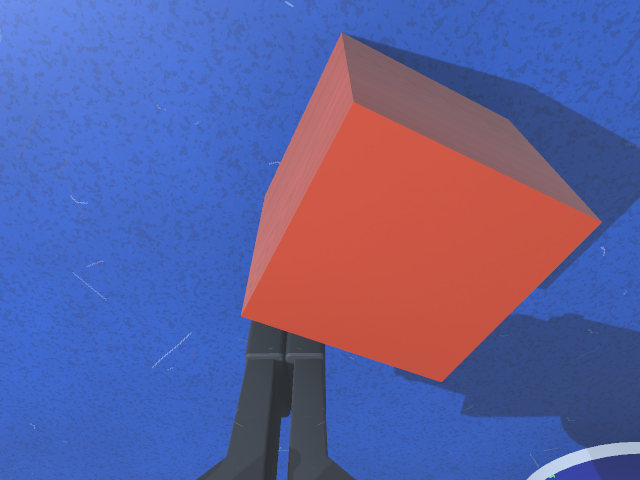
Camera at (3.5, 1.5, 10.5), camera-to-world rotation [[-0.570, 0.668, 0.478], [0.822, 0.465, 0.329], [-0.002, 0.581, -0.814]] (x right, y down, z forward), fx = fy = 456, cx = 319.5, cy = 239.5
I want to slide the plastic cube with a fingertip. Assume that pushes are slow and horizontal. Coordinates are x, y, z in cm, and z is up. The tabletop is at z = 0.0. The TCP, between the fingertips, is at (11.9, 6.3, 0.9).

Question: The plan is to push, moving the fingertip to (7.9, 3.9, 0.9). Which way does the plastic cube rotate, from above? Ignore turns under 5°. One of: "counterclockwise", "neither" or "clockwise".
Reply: clockwise

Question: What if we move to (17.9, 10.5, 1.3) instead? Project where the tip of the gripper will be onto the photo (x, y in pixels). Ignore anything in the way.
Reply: (299, 462)

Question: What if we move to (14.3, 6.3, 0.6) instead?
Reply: (253, 356)
